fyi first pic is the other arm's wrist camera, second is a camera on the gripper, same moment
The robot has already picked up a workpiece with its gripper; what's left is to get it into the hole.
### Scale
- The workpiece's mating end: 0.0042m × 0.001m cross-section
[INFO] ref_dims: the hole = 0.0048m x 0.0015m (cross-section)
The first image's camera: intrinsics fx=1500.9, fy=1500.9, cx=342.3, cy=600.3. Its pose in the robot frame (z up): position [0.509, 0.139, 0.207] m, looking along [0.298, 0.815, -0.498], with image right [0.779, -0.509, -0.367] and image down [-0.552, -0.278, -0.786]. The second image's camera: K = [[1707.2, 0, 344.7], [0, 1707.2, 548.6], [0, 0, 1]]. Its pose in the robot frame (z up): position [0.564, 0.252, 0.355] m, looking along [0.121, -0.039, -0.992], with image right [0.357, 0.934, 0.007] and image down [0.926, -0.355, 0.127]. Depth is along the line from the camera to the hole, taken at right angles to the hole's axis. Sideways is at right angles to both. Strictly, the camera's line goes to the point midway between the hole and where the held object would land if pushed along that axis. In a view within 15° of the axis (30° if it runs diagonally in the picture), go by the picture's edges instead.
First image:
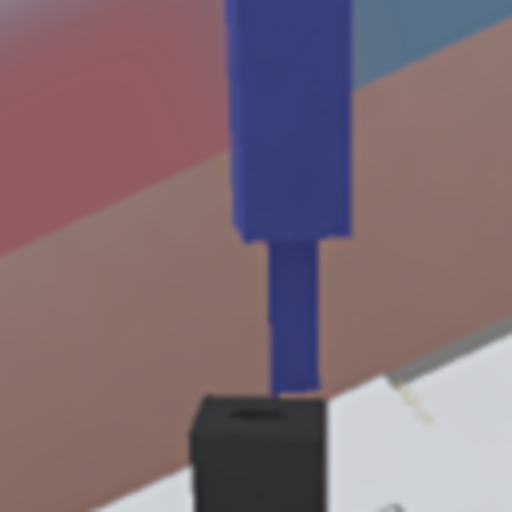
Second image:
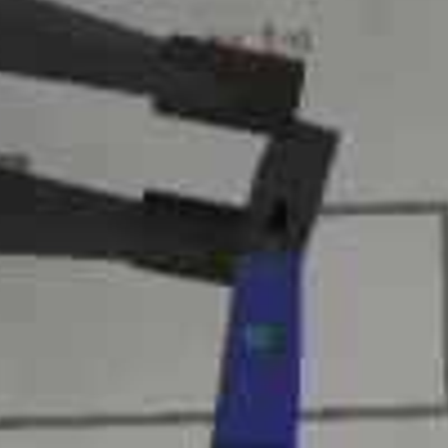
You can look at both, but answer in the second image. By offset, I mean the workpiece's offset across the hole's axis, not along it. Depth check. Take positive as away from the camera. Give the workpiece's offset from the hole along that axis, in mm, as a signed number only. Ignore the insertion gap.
+3
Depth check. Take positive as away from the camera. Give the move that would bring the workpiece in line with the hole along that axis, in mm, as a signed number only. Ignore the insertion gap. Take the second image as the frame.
-3
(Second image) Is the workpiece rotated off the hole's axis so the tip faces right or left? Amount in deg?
Left, 5 degrees
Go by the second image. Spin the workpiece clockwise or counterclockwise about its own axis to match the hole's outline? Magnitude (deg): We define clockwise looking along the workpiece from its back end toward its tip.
Hard to tell from this view: somewhere between 30 degrees clockwise and 2 degrees clockwise. A closer look or another angle would help.
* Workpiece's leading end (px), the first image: (294, 391)
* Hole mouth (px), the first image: (259, 414)
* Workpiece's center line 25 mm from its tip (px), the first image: (289, 81)
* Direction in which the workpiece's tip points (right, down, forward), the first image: [0.00, 0.89, 0.46]
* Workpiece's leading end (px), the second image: (273, 250)
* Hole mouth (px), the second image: (278, 219)
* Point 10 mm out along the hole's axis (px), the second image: (268, 247)
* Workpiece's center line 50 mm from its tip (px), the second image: (257, 442)
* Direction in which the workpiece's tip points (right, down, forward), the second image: [-0.01, -0.49, 0.87]
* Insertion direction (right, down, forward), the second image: [0.08, -0.47, 0.88]
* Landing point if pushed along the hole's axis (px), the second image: (275, 245)
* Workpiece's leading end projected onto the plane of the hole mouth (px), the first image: (295, 412)
